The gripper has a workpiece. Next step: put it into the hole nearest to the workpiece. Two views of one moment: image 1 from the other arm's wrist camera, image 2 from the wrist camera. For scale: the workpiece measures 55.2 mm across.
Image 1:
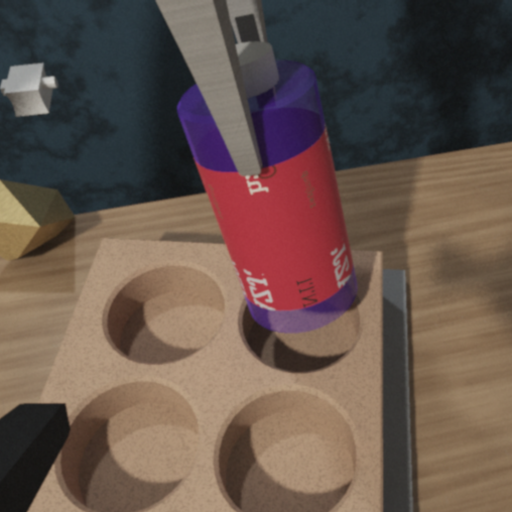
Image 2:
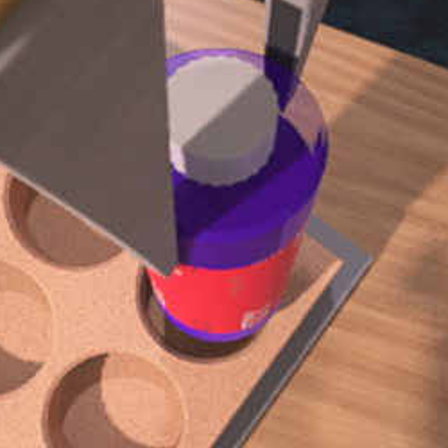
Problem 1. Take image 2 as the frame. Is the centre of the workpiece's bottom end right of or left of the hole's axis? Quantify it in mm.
5 mm right
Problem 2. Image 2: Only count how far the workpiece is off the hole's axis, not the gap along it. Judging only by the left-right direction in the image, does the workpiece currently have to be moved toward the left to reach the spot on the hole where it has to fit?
Yes
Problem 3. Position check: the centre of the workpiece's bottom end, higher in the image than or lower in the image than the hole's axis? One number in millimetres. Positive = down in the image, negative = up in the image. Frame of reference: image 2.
-5
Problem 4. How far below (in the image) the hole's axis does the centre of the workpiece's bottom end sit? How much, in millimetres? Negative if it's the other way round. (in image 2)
-5
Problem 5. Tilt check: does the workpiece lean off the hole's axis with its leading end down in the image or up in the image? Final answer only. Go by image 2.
Down
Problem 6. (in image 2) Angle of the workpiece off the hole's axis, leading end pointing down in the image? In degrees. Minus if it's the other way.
+17.3
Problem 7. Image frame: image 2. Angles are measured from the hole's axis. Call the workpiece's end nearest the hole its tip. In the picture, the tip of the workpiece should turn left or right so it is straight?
left
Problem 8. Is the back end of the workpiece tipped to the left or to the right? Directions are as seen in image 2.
left
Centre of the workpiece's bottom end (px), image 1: (303, 296)
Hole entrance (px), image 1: (300, 316)
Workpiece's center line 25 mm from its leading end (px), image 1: (292, 257)
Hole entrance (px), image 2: (208, 291)
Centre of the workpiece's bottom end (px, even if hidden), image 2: (220, 279)
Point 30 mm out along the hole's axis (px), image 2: (209, 291)
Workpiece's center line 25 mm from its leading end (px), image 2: (219, 258)
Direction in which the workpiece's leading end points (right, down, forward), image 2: [0.00, 0.28, 0.96]
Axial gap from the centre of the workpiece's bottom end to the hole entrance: 8 mm
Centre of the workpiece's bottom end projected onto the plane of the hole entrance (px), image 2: (219, 279)
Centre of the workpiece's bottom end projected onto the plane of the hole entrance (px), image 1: (303, 304)
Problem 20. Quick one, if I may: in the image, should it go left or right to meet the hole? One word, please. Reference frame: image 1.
left
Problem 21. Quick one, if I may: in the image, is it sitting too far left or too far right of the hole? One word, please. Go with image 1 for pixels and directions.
right
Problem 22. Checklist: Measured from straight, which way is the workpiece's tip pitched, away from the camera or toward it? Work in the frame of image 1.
The tip is pitched 14.3° toward the camera.
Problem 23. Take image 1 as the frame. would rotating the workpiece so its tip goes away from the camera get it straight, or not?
yes
